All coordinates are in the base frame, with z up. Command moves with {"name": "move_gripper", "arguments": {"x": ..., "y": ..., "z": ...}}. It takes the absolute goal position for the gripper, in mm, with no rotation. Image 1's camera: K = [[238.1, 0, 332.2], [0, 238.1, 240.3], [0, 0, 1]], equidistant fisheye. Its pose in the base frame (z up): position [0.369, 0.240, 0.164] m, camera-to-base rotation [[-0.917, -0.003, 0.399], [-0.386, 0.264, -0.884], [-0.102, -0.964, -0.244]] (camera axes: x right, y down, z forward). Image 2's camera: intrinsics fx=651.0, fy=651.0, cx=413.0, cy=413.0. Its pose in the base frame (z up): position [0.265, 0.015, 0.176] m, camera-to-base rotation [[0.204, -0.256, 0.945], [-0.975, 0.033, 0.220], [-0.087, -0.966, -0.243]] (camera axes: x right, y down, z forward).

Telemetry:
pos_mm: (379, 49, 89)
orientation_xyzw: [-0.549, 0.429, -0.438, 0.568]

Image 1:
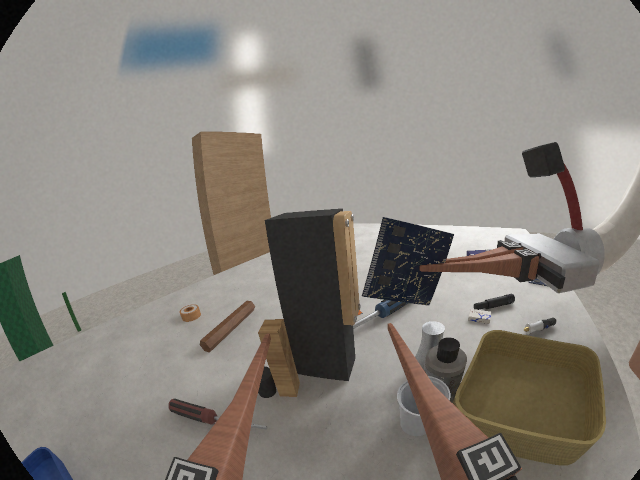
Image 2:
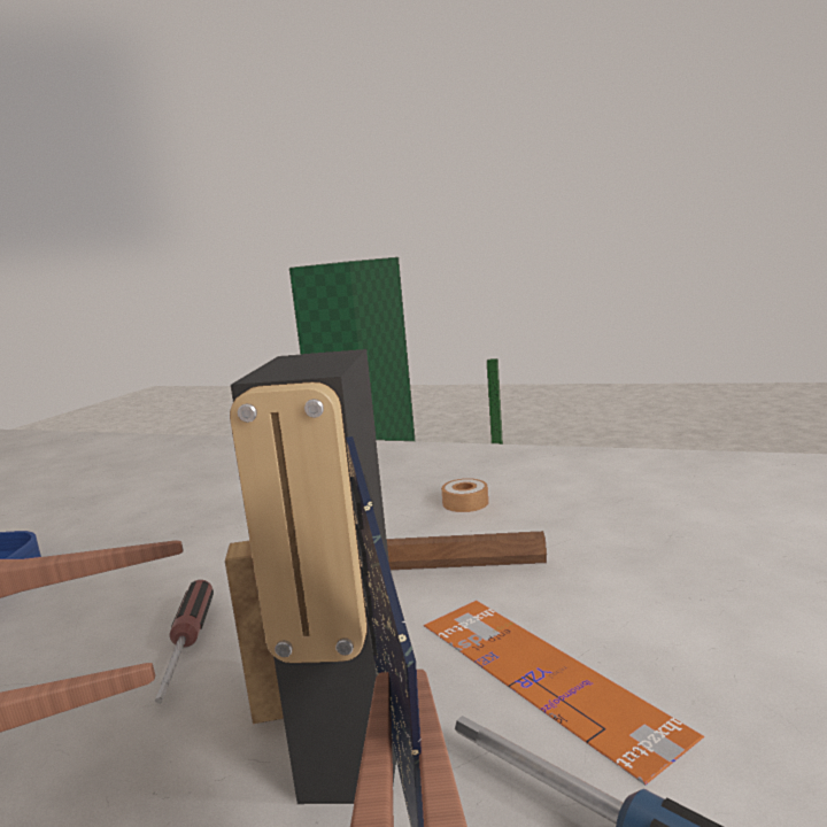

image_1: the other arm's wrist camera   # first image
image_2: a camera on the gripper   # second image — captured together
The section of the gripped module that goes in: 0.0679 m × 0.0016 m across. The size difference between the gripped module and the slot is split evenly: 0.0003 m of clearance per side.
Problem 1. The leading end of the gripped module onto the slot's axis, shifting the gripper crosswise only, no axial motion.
{"name": "move_gripper", "arguments": {"x": 376, "y": 71, "z": 89}}

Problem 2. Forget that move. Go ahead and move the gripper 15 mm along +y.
{"name": "move_gripper", "arguments": {"x": 379, "y": 64, "z": 89}}
